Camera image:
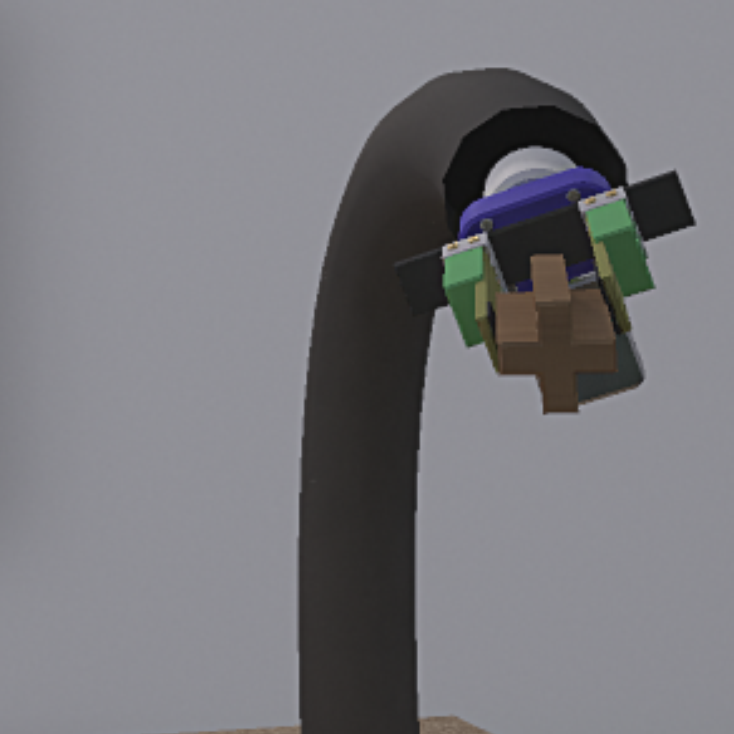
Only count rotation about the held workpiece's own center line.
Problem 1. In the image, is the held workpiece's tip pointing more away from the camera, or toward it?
toward

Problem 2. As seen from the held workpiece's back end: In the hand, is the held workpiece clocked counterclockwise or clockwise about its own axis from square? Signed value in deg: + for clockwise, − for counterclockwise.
-16

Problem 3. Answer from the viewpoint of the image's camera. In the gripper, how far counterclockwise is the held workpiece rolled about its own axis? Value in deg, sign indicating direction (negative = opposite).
-16
